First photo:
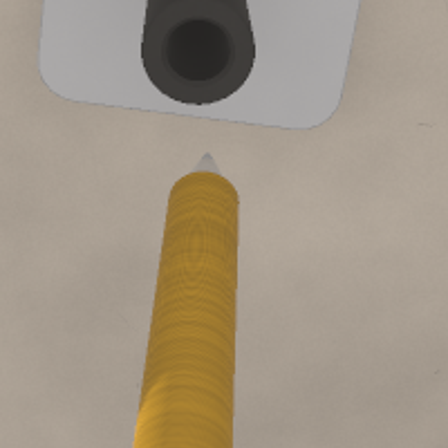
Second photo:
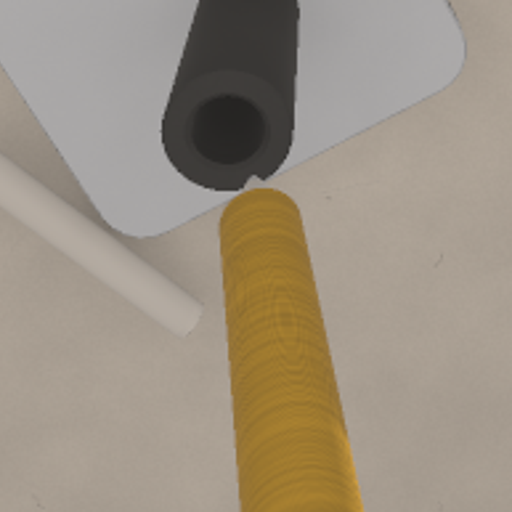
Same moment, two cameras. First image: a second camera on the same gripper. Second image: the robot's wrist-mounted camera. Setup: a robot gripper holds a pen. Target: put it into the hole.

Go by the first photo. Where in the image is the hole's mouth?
x=198, y=52
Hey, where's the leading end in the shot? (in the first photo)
x=207, y=155
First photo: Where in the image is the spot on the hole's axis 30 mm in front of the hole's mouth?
x=200, y=118
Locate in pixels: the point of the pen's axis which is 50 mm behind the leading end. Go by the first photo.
x=187, y=392
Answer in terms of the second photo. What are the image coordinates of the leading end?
x=253, y=178
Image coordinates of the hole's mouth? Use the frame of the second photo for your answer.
x=227, y=132
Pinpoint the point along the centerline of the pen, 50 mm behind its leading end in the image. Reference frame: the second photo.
x=288, y=420
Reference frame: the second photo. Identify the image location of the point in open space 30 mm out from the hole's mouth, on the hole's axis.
x=210, y=230
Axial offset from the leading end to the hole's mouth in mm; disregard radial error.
26.5 mm
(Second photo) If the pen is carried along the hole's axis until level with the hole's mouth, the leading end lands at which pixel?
x=262, y=99
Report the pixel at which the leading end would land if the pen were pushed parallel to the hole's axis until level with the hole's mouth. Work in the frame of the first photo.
x=204, y=92
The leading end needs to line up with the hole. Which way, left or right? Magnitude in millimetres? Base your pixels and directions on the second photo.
Left, 4.5 mm
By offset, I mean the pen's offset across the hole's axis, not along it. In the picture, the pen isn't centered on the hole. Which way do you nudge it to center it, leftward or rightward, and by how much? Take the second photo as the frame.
Leftward, 4.5 mm
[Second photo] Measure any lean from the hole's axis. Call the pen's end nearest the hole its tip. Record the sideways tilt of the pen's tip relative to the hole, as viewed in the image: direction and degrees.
Left, 6°
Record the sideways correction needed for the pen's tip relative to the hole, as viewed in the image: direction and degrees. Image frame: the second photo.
Right, 6°
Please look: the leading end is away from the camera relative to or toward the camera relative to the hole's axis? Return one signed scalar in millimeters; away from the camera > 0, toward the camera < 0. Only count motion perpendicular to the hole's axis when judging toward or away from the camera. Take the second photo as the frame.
-6.0
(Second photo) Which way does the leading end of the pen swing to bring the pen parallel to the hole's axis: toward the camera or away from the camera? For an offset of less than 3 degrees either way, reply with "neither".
neither
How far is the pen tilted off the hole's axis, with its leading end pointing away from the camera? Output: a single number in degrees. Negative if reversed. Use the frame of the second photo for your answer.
1
